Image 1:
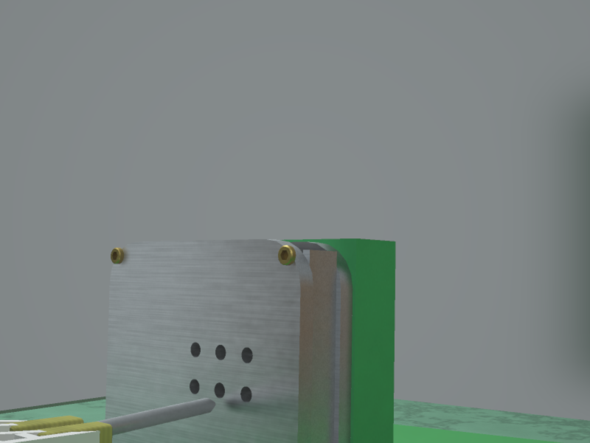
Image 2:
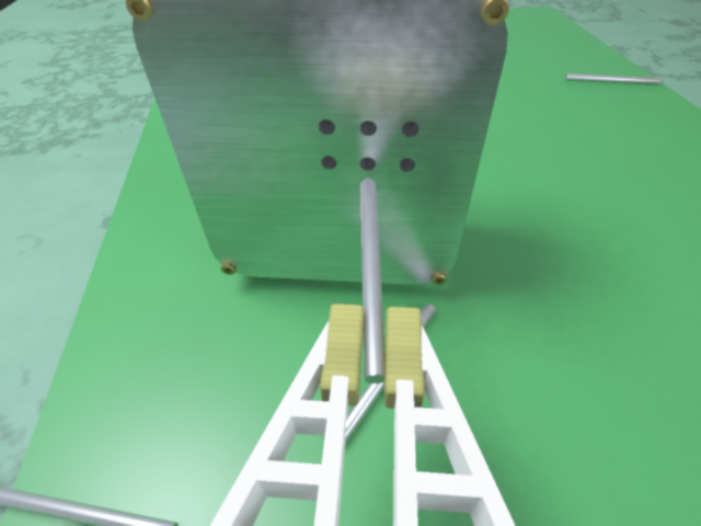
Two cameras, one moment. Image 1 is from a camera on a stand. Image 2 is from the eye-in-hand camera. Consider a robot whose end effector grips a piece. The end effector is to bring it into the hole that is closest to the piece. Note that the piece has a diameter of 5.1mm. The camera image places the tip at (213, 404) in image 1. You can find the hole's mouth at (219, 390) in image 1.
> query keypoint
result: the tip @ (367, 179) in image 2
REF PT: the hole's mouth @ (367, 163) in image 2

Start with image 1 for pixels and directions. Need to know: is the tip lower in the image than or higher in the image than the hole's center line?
Lower
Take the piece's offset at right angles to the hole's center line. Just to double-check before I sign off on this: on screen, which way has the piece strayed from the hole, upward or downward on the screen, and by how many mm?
Downward, 4.3 mm
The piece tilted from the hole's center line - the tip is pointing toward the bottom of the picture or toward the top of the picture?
Up
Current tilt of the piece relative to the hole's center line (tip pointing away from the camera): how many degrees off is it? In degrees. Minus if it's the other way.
4
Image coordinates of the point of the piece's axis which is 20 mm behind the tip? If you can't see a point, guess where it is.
(171, 413)
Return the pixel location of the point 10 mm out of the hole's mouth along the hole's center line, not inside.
(197, 393)
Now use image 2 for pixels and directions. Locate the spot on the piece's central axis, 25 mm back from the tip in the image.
(369, 233)
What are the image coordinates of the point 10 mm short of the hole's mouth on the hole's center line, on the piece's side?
(366, 181)
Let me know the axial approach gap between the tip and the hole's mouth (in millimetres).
2.9
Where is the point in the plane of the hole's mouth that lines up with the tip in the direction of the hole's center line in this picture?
(368, 174)
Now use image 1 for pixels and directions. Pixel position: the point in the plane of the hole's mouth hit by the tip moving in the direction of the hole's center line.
(219, 403)
